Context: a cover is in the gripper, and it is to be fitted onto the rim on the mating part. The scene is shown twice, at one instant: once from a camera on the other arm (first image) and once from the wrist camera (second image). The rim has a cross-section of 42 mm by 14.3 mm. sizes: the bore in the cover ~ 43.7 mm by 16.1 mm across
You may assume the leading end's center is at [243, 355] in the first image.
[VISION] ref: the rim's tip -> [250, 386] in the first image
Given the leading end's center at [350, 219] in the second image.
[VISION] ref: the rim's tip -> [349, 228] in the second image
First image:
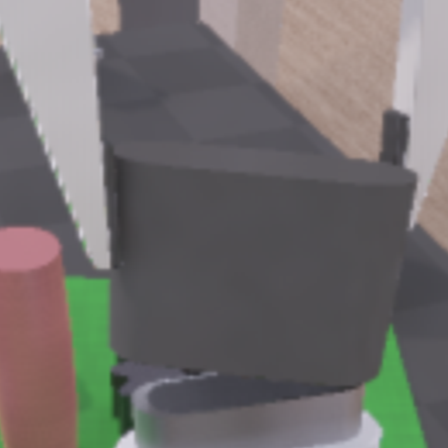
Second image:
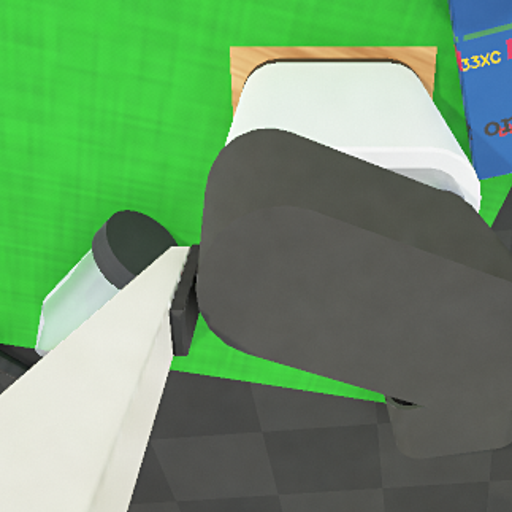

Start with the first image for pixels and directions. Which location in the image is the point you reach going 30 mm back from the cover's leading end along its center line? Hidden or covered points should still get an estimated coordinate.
[262, 168]

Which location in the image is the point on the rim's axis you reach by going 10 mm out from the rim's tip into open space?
[251, 331]

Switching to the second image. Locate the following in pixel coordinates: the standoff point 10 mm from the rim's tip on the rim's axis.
[352, 256]

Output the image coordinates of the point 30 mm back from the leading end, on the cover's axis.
[388, 317]

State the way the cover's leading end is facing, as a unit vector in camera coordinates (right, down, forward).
[-0.10, -0.42, 0.90]

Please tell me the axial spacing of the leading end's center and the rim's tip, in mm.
4 mm

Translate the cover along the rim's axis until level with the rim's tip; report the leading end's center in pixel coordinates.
[348, 209]

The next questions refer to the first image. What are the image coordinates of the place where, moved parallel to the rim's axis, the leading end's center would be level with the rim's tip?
[243, 378]

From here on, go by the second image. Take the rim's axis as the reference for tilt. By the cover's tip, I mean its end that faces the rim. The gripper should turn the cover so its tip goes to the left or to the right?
So the tip goes to the right.

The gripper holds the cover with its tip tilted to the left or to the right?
The tip is tilted to the left.

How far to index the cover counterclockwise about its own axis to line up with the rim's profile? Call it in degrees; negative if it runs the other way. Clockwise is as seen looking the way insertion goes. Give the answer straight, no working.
23.2

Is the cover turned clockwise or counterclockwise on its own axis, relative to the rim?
Clockwise

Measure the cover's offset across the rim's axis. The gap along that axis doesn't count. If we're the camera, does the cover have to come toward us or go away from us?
away from us

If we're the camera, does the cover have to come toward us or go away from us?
away from us

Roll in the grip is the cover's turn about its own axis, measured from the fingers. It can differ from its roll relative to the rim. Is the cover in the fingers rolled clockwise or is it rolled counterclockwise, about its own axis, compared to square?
Clockwise

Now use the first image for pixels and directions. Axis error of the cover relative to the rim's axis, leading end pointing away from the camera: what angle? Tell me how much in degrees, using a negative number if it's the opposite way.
-3.3

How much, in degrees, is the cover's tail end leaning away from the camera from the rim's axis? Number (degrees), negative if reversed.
3.3
